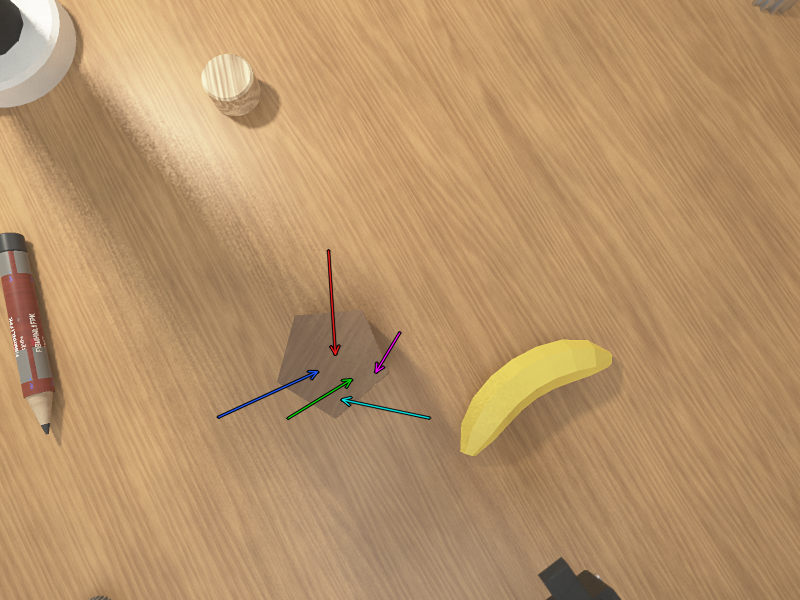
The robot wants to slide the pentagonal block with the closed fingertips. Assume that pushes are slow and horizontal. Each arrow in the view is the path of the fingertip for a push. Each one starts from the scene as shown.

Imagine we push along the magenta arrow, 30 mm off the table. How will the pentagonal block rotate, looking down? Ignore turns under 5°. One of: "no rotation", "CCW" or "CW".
CW

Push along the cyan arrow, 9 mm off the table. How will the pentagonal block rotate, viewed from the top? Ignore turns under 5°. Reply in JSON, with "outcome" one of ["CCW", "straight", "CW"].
{"outcome": "CW"}

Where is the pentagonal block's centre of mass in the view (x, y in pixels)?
(336, 360)
